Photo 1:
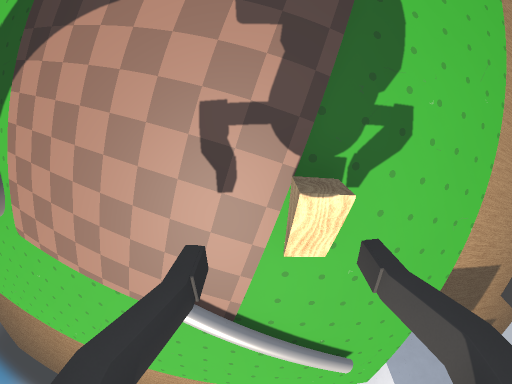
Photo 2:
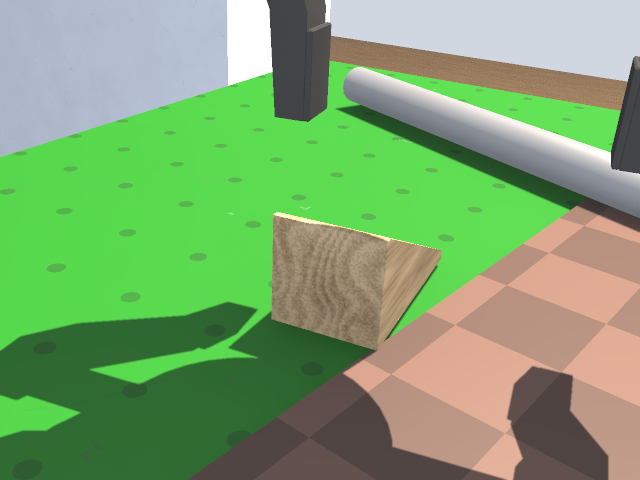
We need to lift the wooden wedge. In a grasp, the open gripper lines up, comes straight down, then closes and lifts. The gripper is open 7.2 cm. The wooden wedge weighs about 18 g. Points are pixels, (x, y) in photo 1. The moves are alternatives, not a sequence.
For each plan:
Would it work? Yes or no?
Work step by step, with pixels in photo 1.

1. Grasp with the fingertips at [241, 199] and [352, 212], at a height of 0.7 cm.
Way in: clear.
The fingers overlap it by 2.0 cm from their tips.
Width at the pads: 3.0 cm
Once gripped, the pads press on it head-on.
Weight: about 18 g
Center of mass: [315, 214], 0.3 cm horizontally from the middle of where it's gripped
The pads can hold that.
Answer: Yes

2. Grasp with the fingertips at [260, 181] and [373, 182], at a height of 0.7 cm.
Way in: clear.
The fingers overlap it by 2.3 cm from their tips.
Width at the pads: 3.0 cm
Once gripped, the pads press on it head-on.
Weight: about 18 g
Center of mass: [315, 214], 1.9 cm horizontally from the middle of where it's gripped
The pads can hold that.
Answer: Yes

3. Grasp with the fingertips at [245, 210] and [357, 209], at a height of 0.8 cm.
Way in: clear.
The fingers overlap it by 1.8 cm from their tips.
Width at the pads: 3.0 cm
Once gripped, the pads press on it head-on.
Weight: about 18 g
Center of mass: [315, 214], 0.2 cm horizontally from the middle of where it's gripped
The pads can hold that.
Answer: Yes

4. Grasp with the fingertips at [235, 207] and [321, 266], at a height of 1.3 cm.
Way in: clear.
The fingers overlap it by 0.3 cm from their tips.
They meet a corner or a slope.
That's too steep for friction to hold.
Answer: No

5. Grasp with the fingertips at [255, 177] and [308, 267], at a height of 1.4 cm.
Way in: clear.
The fingers overlap it by 0.8 cm from their tips.
They meet a corner or a slope.
That's too steep for friction to hold.
Answer: No

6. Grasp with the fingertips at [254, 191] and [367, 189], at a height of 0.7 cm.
Way in: clear.
The fingers overlap it by 2.4 cm from their tips.
Width at the pads: 3.0 cm
Once gripped, the pads press on it head-on.
Weight: about 18 g
Center of mass: [315, 214], 1.7 cm horizontally from the middle of where it's gripped
The pads can hold that.
Answer: Yes

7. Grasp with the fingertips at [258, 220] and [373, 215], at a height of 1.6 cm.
Way in: clear.
The fingers overlap it by 0.9 cm from their tips.
Width at the pads: 3.0 cm
Once gripped, the pads press on it head-on.
Weight: about 18 g
Center of mass: [315, 214], 0.1 cm horizontally from the middle of where it's gripped
The pads can hold that.
Answer: Yes

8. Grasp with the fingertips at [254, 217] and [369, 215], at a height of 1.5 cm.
Way in: clear.
The fingers overlap it by 1.0 cm from their tips.
Width at the pads: 3.0 cm
Once gripped, the pads press on it head-on.
Weight: about 18 g
Center of mass: [315, 214], 0.1 cm horizontally from the middle of where it's gripped
The pads can hold that.
Answer: Yes
